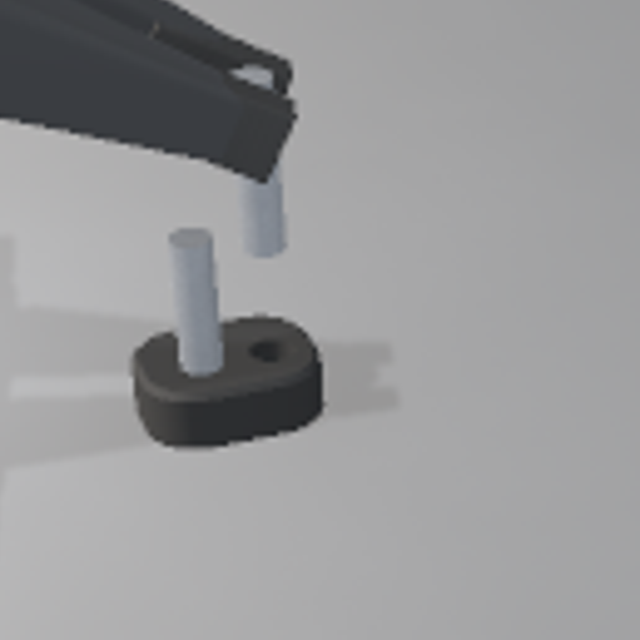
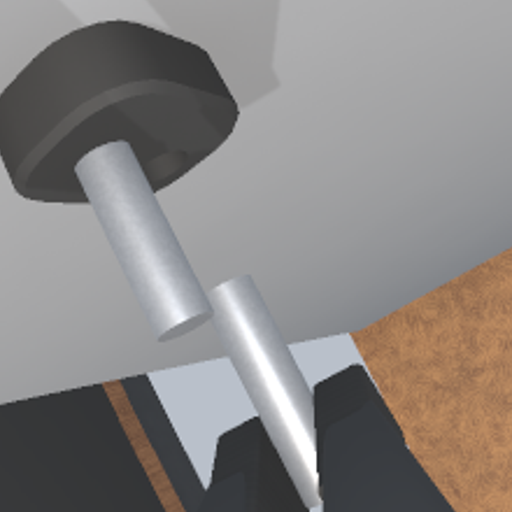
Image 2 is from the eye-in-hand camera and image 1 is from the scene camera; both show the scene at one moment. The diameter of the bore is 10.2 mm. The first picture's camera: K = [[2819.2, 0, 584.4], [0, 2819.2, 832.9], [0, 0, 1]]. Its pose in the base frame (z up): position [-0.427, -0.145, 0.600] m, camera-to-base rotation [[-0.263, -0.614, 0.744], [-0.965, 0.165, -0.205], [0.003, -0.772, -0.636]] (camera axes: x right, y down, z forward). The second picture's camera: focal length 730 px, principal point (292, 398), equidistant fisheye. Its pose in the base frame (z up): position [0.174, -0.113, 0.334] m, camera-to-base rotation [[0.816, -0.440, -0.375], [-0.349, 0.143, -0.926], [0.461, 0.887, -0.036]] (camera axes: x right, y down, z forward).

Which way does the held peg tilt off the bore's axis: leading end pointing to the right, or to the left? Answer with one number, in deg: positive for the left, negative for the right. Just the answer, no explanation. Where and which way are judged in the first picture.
-0.4
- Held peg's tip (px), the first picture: (264, 247)
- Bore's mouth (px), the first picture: (271, 350)
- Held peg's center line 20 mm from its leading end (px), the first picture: (257, 162)
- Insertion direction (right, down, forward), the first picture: [0.00, 0.77, 0.64]
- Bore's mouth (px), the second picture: (162, 166)
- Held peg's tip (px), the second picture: (225, 288)
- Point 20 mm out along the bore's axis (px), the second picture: (211, 262)
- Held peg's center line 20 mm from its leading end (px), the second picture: (279, 393)
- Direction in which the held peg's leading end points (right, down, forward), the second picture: [-0.46, -0.89, 0.04]
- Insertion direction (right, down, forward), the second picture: [-0.46, -0.89, 0.04]
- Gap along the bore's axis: 25.3 mm
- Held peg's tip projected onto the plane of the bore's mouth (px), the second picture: (162, 166)
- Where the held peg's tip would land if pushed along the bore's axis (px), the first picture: (272, 349)
